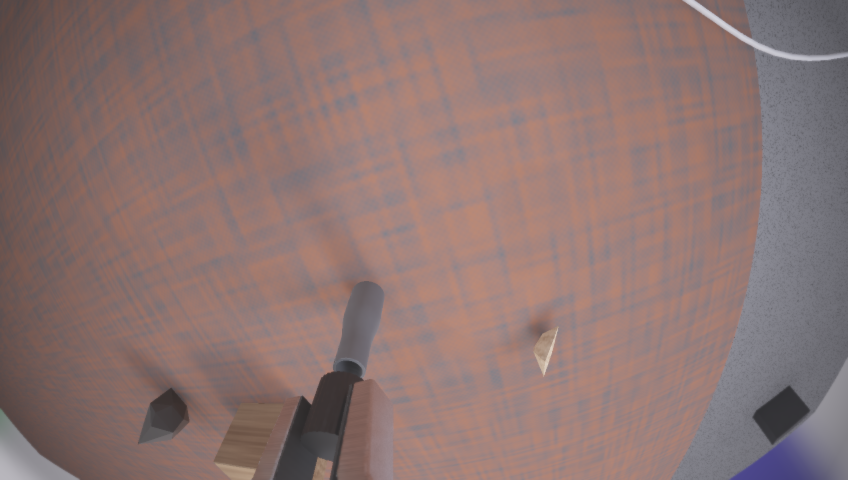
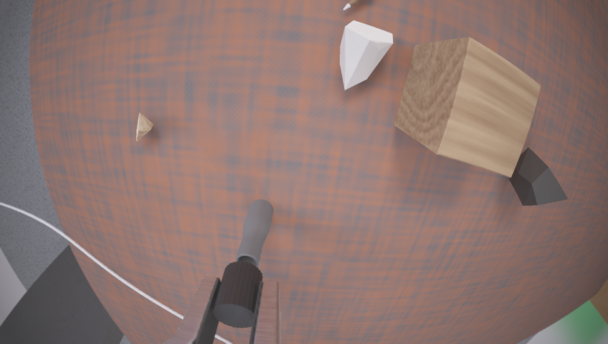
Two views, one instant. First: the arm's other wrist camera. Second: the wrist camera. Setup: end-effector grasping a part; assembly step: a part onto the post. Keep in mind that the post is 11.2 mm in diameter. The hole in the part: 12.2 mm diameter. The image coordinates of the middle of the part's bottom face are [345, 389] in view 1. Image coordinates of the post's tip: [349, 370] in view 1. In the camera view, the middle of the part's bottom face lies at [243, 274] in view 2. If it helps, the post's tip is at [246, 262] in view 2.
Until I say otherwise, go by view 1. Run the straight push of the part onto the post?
Yes. It's lined up and straight, so slide it straight on.
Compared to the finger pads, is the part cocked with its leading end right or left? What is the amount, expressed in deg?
2.1 degrees right
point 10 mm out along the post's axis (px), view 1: [343, 392]
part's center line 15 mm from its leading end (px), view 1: [335, 427]
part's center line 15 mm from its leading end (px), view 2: [237, 301]
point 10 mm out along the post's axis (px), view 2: [242, 278]
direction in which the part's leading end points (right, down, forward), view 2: [-0.04, -0.39, 0.92]
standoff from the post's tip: 8 mm
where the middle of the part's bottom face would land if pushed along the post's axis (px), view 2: [246, 262]
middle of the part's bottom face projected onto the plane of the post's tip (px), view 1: [349, 371]
